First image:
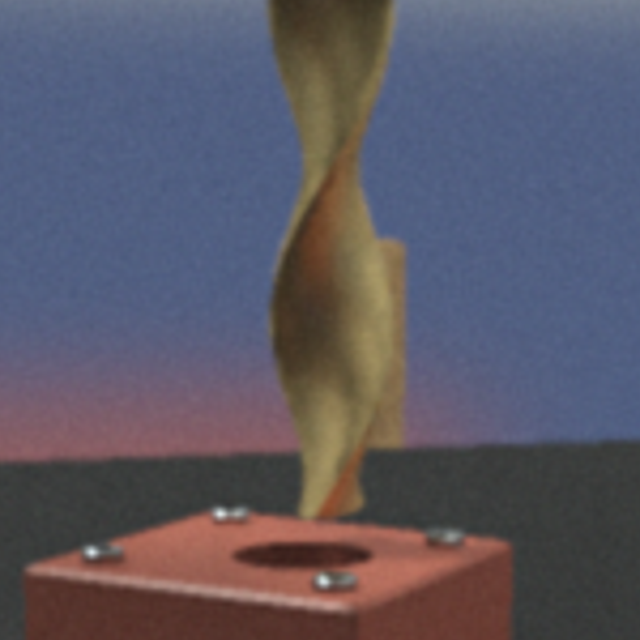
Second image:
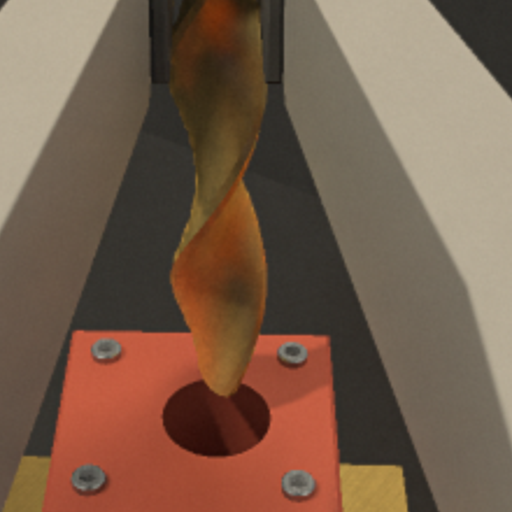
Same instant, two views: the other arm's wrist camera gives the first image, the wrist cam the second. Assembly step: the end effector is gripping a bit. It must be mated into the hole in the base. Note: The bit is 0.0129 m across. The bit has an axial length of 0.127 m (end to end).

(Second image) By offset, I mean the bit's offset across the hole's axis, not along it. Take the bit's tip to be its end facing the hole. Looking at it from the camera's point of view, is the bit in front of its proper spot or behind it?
behind
